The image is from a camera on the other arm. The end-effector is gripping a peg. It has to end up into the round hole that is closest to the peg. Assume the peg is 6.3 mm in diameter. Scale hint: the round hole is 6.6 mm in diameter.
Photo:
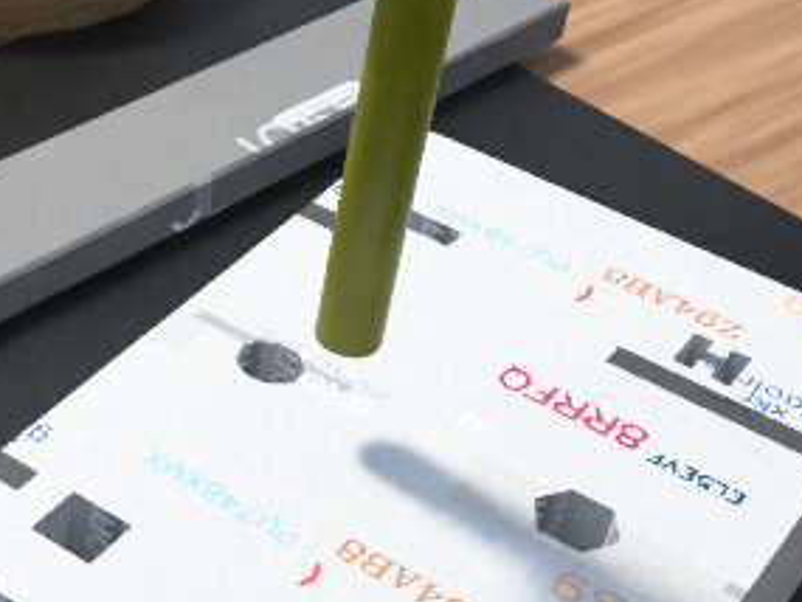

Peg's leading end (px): (348, 334)
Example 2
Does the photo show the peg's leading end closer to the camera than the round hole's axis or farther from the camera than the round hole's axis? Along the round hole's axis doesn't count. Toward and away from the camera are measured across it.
Closer
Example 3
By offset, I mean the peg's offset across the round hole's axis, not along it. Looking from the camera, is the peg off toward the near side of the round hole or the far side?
Near side
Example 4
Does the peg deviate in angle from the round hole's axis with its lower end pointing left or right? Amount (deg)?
Right, 1 degree
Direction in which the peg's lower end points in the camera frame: [-0.02, 0.77, 0.64]
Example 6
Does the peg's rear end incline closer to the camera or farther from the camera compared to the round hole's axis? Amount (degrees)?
Closer, 4 degrees
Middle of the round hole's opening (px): (271, 361)
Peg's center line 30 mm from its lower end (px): (403, 64)
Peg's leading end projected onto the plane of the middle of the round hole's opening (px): (326, 430)
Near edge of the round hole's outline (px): (266, 381)
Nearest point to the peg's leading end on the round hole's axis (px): (290, 267)
